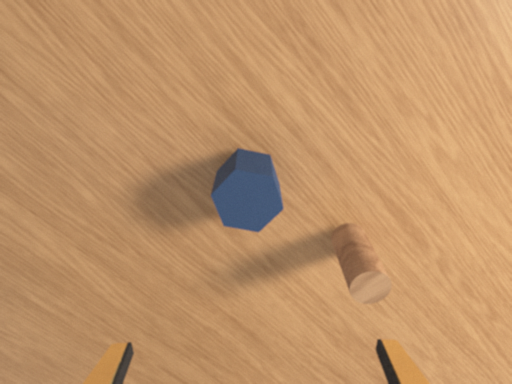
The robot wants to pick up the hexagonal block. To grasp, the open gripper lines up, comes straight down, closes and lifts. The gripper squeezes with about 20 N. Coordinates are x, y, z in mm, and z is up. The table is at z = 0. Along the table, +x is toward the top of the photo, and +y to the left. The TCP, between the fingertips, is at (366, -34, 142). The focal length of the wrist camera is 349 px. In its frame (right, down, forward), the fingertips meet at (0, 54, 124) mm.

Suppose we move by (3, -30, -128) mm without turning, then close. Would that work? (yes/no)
no

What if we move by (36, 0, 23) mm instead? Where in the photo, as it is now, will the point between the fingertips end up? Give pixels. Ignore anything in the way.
(254, 319)
